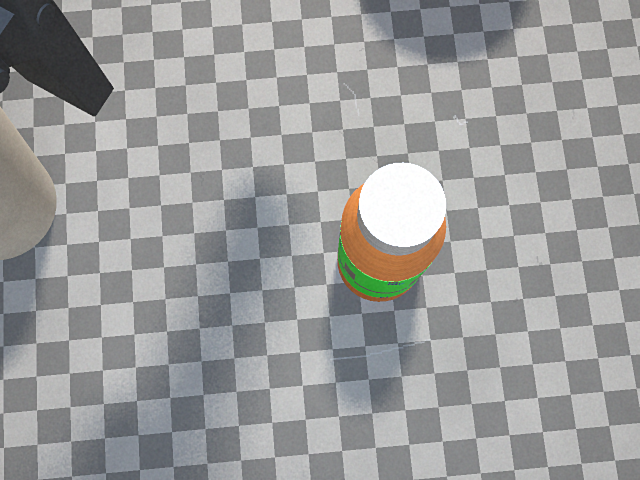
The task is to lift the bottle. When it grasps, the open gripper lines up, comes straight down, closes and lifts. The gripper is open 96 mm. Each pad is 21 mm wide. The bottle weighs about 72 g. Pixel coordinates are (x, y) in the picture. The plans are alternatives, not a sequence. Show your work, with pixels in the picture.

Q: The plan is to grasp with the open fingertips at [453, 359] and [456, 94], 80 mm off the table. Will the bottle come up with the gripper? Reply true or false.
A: Way in: clear.
The fingers overlap it by 22 mm from their tips.
They meet a corner or a slope.
That's too steep for friction to hold.
Answer: false

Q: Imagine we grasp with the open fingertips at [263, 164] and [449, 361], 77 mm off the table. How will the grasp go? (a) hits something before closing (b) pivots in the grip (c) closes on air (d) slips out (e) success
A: Way in: clear.
The fingers overlap it by 25 mm from their tips.
They meet a corner or a slope.
That's too steep for friction to hold.
Answer: d

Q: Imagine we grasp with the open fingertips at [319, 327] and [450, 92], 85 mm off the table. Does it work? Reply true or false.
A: Way in: clear.
The fingers overlap it by 17 mm from their tips.
Width at the pads: 27 mm
Once gripped, the pads press on it head-on.
Weight: about 72 g
Center of mass: [387, 239], 5 mm horizontally from the middle of where it's gripped
The pads can hold that.
Answer: true

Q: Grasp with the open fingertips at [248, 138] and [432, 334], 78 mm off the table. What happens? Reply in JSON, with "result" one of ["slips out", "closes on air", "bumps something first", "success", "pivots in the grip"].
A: Way in: clear.
The fingers overlap it by 25 mm from their tips.
They meet a corner or a slope.
That's too steep for friction to hold.
Answer: {"result": "slips out"}

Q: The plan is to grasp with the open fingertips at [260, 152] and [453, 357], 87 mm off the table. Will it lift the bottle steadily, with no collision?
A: Way in: clear.
The fingers overlap it by 15 mm from their tips.
They only catch its edge, so the first finger pushes it aside.
Answer: No
